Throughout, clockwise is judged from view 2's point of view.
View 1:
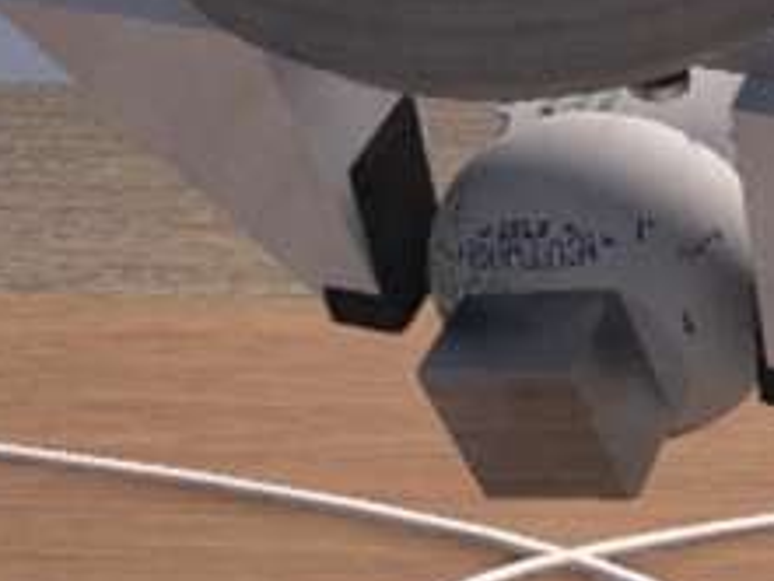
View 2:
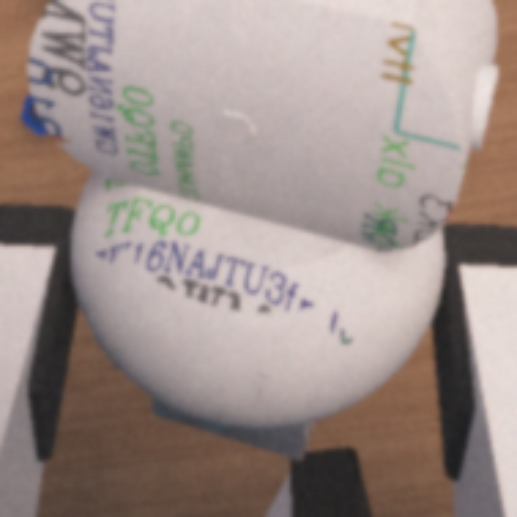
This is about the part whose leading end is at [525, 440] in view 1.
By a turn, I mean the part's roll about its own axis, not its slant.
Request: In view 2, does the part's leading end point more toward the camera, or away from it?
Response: Away
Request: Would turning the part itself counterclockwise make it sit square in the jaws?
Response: Yes
